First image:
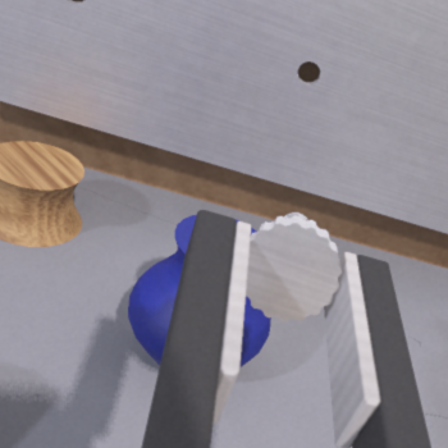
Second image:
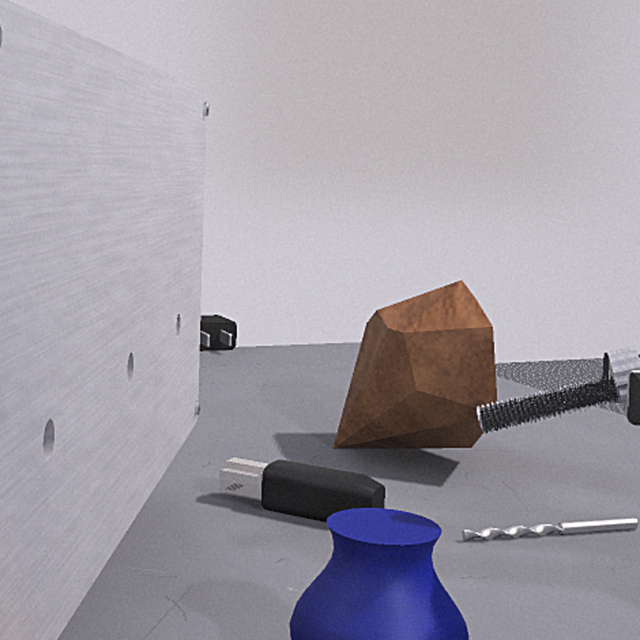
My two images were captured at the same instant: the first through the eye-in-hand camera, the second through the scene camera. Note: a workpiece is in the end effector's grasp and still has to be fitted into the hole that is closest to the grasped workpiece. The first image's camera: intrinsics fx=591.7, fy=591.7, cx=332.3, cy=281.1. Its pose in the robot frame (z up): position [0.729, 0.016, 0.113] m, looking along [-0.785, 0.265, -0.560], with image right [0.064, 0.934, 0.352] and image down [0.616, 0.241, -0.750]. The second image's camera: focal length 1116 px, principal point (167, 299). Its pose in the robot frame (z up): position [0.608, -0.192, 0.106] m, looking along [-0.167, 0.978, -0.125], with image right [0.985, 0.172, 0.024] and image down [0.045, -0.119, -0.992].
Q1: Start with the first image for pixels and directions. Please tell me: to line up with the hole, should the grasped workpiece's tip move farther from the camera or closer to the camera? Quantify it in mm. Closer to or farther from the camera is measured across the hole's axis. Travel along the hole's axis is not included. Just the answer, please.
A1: Closer, 4.4 mm

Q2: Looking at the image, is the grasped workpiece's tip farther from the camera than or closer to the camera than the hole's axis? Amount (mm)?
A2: Farther, 4.4 mm

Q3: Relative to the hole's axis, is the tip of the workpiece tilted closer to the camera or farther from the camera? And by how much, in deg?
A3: Farther, 21.5 degrees

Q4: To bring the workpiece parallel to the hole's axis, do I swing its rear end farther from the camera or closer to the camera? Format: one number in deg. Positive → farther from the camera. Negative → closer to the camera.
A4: 21.5
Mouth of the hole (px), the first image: (309, 73)
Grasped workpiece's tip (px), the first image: (295, 227)
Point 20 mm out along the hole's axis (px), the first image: (311, 99)
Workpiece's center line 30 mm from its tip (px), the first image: (290, 269)
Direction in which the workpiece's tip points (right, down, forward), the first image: [-0.04, -0.29, 0.96]
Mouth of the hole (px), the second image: (130, 368)
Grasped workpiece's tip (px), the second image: (480, 420)
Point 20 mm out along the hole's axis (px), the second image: (222, 373)
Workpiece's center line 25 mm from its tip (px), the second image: (608, 390)
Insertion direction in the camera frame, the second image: [-0.98, -0.05, 0.17]
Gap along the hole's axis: 73.0 mm
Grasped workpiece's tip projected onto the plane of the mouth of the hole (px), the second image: (126, 398)
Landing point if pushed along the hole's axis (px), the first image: (291, 89)

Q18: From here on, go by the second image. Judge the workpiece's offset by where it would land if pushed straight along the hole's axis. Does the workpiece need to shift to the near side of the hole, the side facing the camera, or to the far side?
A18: far

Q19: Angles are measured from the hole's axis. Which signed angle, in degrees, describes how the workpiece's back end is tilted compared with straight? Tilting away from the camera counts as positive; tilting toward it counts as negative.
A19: -13.0°

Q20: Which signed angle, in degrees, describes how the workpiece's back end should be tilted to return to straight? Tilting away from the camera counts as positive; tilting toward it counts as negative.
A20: +13.0°
